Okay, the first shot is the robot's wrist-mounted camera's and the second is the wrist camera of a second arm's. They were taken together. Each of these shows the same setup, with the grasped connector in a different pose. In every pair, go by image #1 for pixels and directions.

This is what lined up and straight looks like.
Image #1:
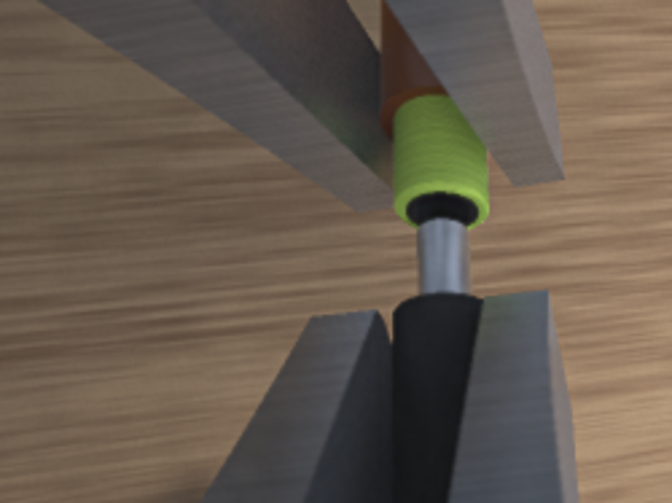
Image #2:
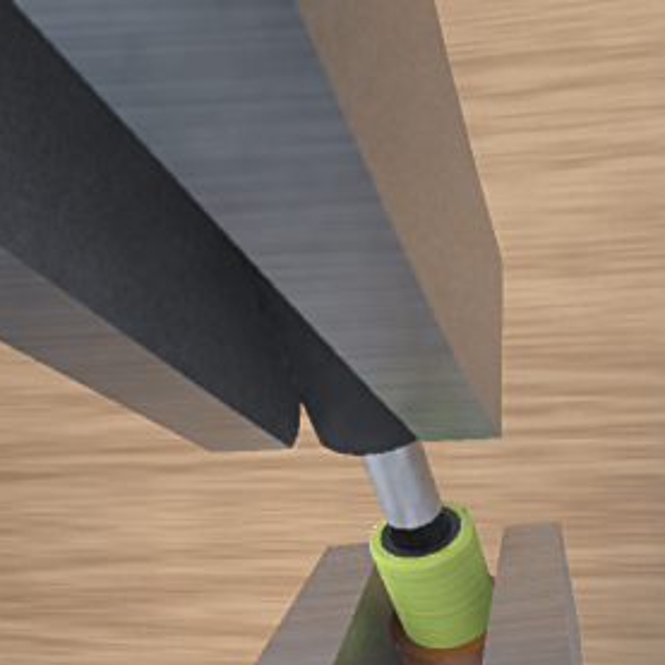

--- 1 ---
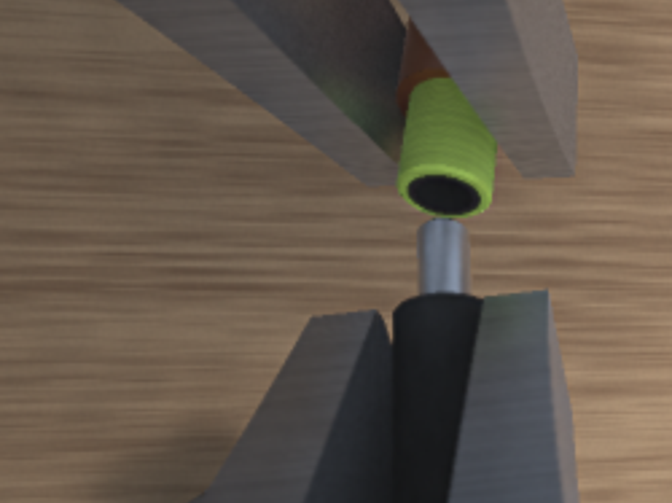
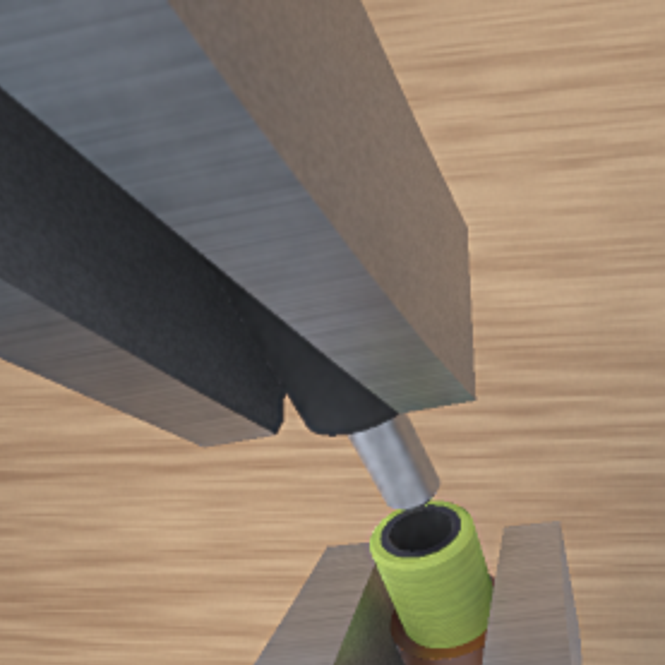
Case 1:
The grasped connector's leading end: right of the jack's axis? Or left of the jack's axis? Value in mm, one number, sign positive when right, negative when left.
0

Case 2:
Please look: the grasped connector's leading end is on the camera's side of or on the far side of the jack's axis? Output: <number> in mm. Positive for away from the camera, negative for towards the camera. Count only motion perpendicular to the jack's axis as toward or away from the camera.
1

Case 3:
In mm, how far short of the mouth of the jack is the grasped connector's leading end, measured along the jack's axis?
3 mm

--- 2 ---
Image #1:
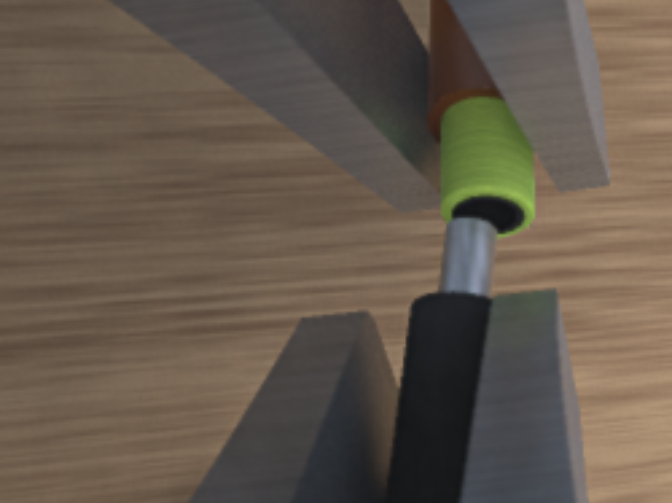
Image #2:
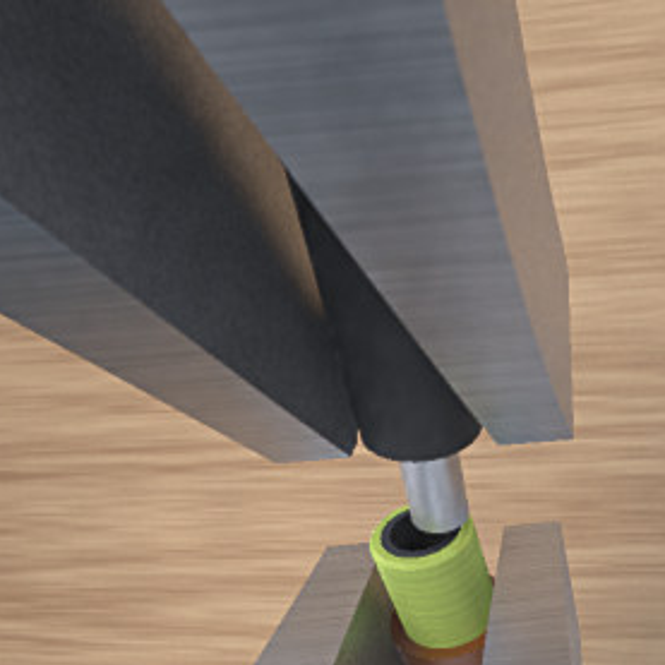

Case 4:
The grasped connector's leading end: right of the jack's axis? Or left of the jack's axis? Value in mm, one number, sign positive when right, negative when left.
-2

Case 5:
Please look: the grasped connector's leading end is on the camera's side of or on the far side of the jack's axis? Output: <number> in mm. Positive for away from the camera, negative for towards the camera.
1

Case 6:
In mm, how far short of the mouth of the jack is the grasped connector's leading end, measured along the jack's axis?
0 mm

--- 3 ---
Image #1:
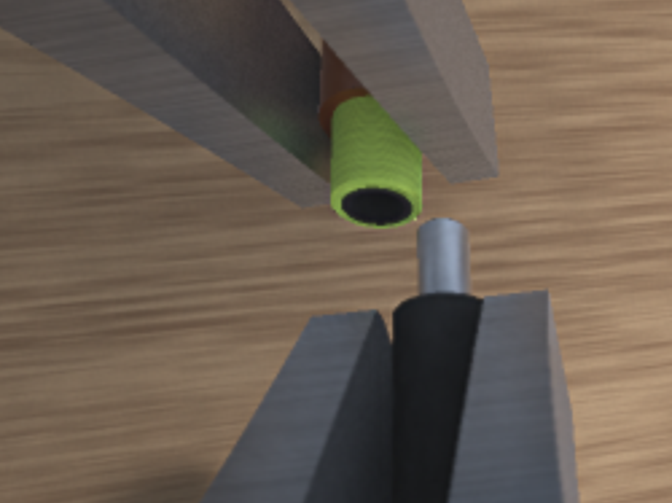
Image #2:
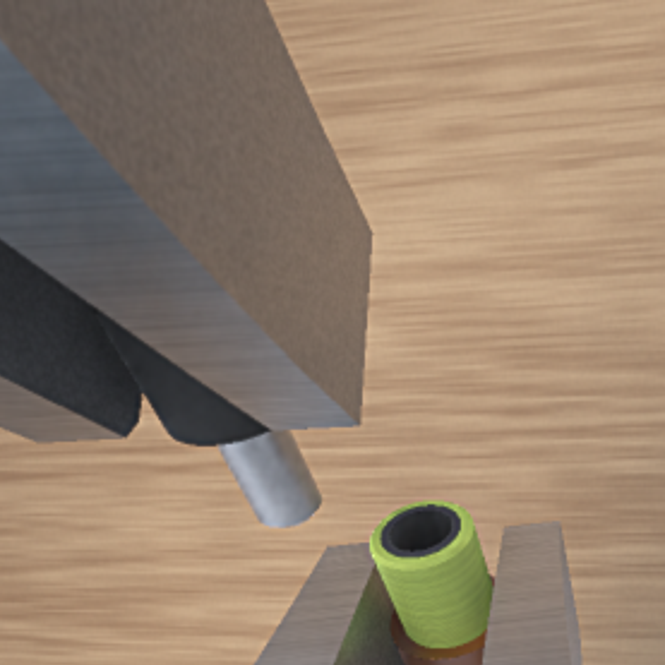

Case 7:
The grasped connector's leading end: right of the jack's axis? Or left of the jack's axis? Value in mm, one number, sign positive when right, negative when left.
7

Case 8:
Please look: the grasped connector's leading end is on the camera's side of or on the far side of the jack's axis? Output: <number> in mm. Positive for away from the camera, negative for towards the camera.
-7

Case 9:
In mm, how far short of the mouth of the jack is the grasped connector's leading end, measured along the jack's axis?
7 mm
